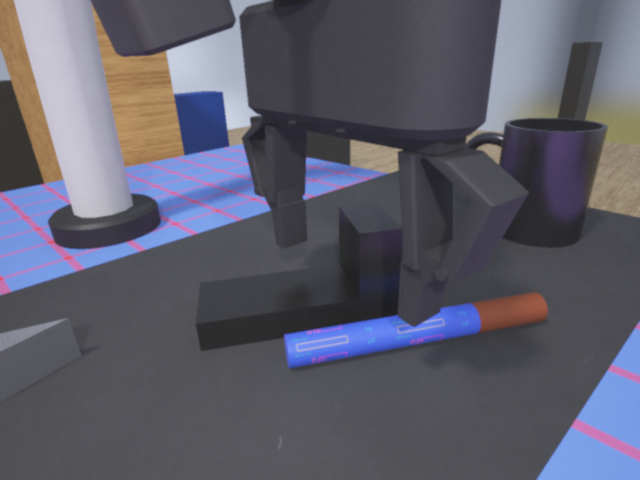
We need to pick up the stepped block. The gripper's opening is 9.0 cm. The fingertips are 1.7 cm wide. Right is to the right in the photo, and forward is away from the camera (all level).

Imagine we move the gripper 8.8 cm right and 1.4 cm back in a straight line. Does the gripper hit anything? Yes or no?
Yes
